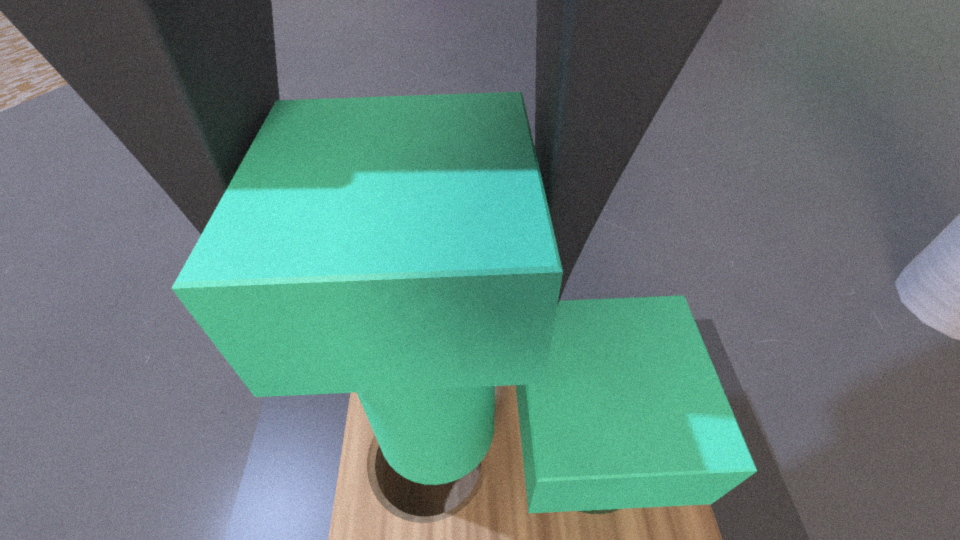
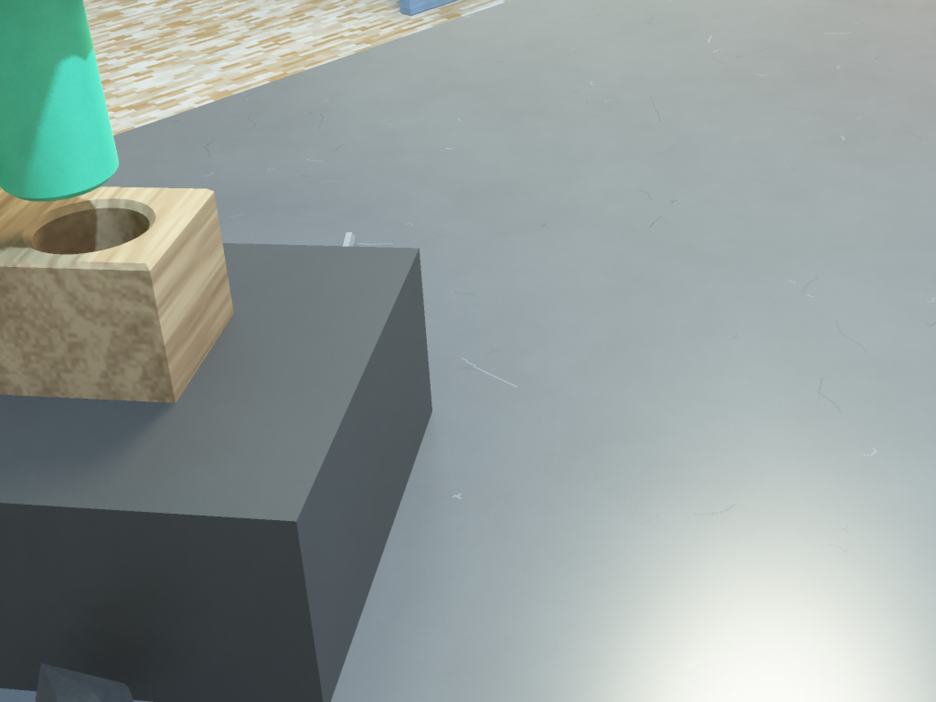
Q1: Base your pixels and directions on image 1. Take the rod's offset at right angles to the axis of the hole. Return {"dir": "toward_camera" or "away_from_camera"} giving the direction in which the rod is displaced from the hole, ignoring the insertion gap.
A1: {"dir": "away_from_camera"}
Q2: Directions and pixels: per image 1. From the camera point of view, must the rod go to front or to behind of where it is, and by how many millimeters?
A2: To front, 1.2 mm
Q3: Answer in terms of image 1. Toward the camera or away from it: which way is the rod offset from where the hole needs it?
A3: Away
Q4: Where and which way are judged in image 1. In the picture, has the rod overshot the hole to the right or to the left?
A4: It has overshot to the right.
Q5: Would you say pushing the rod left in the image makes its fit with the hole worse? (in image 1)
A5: No
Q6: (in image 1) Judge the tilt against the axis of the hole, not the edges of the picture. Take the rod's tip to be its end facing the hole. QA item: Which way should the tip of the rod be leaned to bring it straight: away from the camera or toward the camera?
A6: The tip should be leaned 3° away from the camera.
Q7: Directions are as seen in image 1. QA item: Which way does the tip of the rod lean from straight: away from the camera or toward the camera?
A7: The tip leans 3° toward the camera.
